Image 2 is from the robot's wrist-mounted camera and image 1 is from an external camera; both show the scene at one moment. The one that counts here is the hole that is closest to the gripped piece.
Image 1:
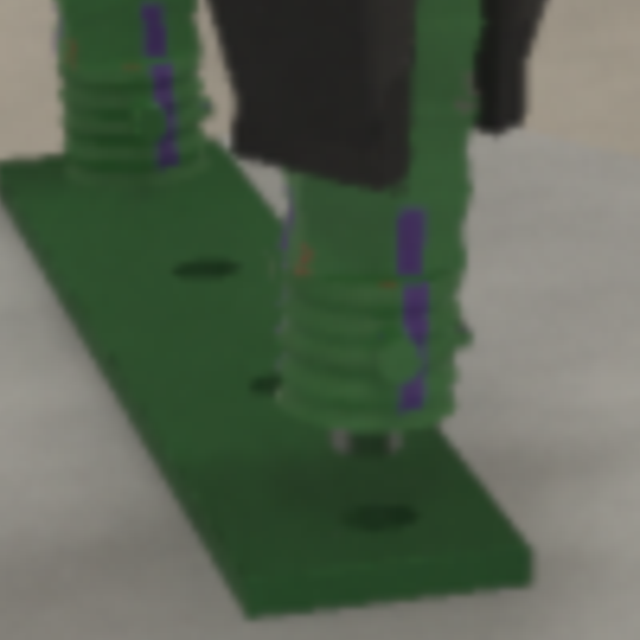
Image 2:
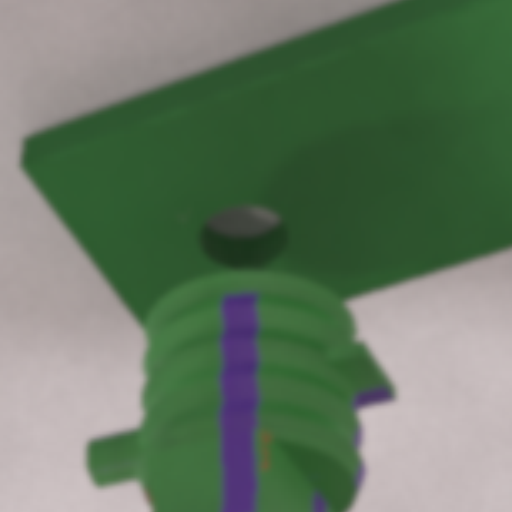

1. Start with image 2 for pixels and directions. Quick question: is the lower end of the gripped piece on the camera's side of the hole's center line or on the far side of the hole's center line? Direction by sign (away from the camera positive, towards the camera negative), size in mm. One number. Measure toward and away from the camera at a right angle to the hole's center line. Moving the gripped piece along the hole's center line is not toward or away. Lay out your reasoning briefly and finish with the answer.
Image 2: leading end at [250, 289], hole at [243, 238]
Image 1: leading end at [364, 445], hole at [378, 517]
Let g be the gap along the axis, d the offset away from image 2's camera, and s the offset to the right in image 2
s ≈ 0.5 mm
In image 2 it looks 4.8 mm out along the axis: 0.71 g + 0.7 d = 4.8
In image 1 it looks 7.7 mm out along the axis: 0.95 g - 0.06 d + 0.3 s = 7.7
Solving: g = 7.9 mm, d = -1.1 mm
Answer: -1.1
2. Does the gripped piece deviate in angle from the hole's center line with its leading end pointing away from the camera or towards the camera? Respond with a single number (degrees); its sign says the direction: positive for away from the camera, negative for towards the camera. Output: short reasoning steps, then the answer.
If it were straight, the gripped piece would be seen about 48° from end-on
It's seen about 54° from end-on
Its tail end leans 54 - 48 = 6° away from the camera, so its leading end points towards the camera
Answer: -6
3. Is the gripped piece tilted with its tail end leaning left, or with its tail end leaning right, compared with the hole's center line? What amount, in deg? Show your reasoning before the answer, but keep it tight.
Leading end at [250, 289]
20 mm back along its center line: [250, 486]
If it were straight, that would be at [258, 471]
The difference has a component of 8.0 px left
At about 12.15 px/mm, that's 8.0 / 12.15 = 0.7 mm
Its tail end leans asin(0.7 / 20) = 2° that way, so its leading end points right
Answer: Left, 2°
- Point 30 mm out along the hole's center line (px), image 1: [363, 243]
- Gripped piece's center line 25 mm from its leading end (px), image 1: [375, 219]
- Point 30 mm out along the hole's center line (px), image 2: [253, 503]
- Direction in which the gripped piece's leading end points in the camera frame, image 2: [0.00, -0.72, 0.69]
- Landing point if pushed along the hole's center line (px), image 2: [248, 229]
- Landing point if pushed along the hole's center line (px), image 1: [368, 515]
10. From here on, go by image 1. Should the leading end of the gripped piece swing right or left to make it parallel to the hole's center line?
Right
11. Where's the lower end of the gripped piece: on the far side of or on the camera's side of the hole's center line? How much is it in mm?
Far side, 0.7 mm
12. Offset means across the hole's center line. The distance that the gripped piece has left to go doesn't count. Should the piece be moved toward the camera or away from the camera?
toward the camera
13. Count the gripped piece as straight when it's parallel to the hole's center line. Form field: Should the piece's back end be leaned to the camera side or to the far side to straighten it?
The back end should be leaned 3° to the far side.
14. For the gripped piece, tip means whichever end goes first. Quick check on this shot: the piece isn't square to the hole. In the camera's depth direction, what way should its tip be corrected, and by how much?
Toward the camera, 3°
